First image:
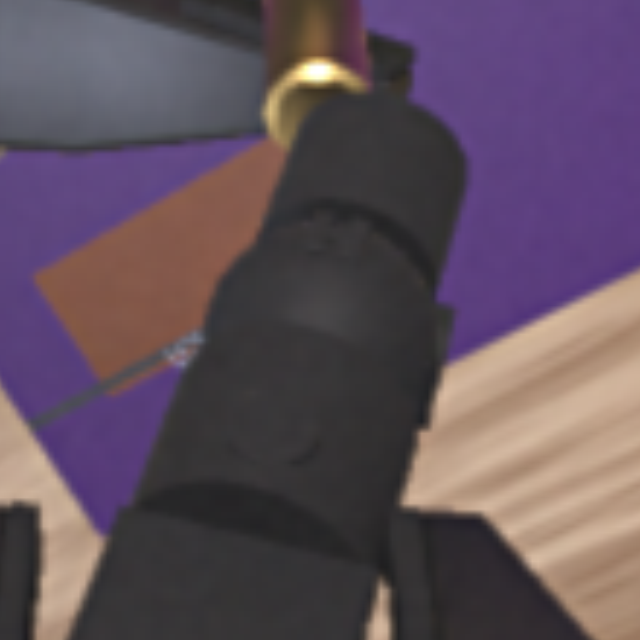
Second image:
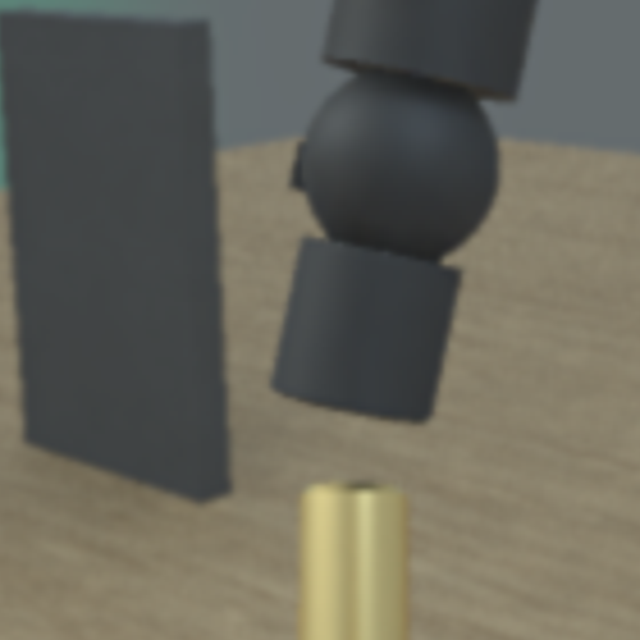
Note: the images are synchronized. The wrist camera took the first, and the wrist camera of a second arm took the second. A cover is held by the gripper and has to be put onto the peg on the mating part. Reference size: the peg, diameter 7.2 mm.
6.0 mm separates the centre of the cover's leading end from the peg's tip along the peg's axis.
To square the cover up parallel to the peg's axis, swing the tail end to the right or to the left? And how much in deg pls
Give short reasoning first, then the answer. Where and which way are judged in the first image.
Leading end at (381, 160)
30 mm back along its center line: (265, 511)
If it were straight, that would be at (413, 439)
The difference has a component of 154.8 px to the left
At about 18.98 px/mm, that's 154.8 / 18.98 = 8.2 mm
Its tail end leans asin(8.2 / 30) = 16° that way, so its leading end points to the right
Answer: 16° right

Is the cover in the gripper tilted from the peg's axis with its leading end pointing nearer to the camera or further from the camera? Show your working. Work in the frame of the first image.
Leading end at (381, 160)
30 mm back along its center line: (265, 511)
If it were straight, that would be at (413, 439)
The difference has a component of 76.8 px further from the camera
At about 15.95 px/mm, that's 76.8 / 15.95 = 4.8 mm
Its tail end leans asin(4.8 / 30) = 9° that way, so its leading end points nearer to the camera
Answer: Nearer
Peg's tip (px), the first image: (320, 117)
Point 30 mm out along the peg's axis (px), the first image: (338, 375)
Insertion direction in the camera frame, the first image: [0.00, -0.35, 0.94]
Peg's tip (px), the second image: (354, 487)
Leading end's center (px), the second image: (349, 406)
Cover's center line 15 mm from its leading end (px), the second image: (395, 192)
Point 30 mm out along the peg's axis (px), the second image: (355, 57)
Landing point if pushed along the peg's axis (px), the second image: (349, 494)
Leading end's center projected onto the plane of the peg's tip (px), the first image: (376, 116)

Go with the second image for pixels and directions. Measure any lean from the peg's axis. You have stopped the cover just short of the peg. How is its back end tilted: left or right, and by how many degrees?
Right, 12°

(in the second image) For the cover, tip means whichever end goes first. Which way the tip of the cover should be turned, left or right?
It should be turned to the right.
